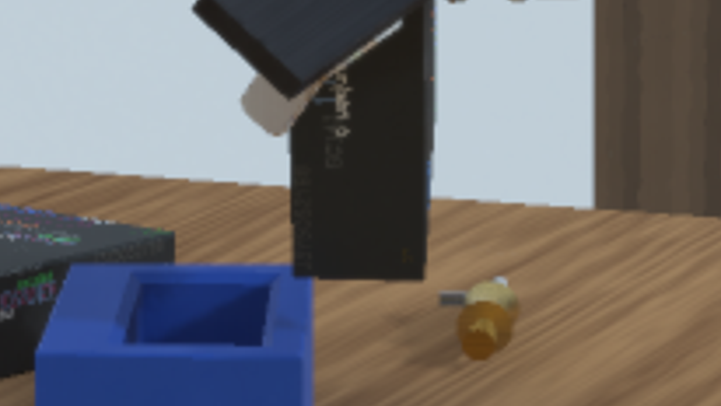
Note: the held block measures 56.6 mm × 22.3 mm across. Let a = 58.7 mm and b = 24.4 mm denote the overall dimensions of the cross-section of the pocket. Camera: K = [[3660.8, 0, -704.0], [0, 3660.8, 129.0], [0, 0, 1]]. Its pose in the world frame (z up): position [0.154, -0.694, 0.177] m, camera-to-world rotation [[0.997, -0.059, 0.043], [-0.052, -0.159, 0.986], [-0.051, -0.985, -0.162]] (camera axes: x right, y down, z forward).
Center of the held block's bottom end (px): (366, 198)
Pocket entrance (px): (197, 306)
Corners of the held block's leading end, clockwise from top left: (316, 120), (430, 121), (420, 281), (298, 278)
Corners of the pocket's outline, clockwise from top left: (140, 273), (271, 274), (260, 343), (119, 341)
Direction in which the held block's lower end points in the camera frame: [0.15, 0.86, 0.49]
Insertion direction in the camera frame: [0.05, 0.99, 0.16]
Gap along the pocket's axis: 20.6 mm
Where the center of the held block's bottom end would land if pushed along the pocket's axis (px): (366, 309)

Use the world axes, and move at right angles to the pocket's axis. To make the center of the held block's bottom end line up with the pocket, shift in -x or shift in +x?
-x

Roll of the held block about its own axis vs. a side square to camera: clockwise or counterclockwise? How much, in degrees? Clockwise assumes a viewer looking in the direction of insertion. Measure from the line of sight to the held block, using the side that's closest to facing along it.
3.0 deg clockwise

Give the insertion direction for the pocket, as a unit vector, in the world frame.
[0.00, 0.00, -1.00]

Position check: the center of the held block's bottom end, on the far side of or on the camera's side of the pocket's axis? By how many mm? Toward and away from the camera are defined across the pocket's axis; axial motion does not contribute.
Unclear from this view: somewhere between 4.0 mm to the camera's side and 9.0 mm to the far side. A closer look or another angle would help.

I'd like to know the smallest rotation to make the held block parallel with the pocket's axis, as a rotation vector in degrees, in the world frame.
[-20, 7, 0]

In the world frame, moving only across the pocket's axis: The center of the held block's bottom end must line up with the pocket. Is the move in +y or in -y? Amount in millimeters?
10.4 mm +y

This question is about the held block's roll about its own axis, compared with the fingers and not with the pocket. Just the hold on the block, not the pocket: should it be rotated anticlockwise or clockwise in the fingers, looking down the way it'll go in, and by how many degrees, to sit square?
Clockwise, 30.8°

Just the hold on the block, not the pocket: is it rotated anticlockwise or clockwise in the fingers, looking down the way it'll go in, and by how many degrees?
Anticlockwise, 30.8°

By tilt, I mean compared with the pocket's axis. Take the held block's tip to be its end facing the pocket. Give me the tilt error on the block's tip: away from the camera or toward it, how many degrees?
Away from the camera, 20.8°

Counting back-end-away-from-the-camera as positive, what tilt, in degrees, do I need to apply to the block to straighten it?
20.8 degrees
